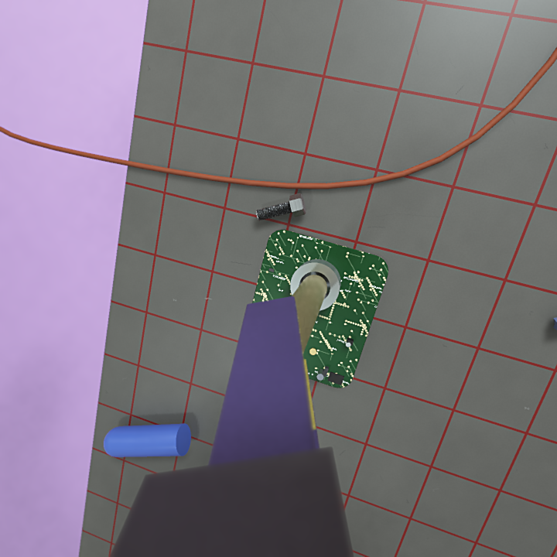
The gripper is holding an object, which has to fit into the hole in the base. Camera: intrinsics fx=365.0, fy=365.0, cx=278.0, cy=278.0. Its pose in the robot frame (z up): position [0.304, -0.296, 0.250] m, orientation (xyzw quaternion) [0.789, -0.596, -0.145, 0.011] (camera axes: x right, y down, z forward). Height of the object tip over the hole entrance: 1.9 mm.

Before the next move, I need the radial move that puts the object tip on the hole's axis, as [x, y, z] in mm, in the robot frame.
[0.0, 0.0, 0.0]
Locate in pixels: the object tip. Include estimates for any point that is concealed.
(314, 287)
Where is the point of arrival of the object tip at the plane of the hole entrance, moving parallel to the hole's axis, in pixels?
(314, 287)
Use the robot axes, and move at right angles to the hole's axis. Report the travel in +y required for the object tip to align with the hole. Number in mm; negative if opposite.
0
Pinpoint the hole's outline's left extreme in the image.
(299, 286)
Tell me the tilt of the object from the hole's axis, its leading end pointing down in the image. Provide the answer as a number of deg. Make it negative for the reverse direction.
0
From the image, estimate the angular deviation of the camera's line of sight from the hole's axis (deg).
14°
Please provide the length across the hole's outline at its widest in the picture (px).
31 px
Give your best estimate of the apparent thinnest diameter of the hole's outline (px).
30 px
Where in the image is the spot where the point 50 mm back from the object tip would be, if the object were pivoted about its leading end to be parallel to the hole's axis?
(302, 308)
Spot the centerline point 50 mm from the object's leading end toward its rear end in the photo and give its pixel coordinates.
(302, 309)
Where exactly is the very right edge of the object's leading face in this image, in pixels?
(327, 288)
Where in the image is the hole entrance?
(314, 287)
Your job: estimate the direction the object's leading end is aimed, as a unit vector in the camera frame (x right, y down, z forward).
[0.21, -0.20, 0.96]
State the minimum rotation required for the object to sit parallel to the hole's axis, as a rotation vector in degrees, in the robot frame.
[0, 0, 0]
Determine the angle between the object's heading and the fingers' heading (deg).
13°
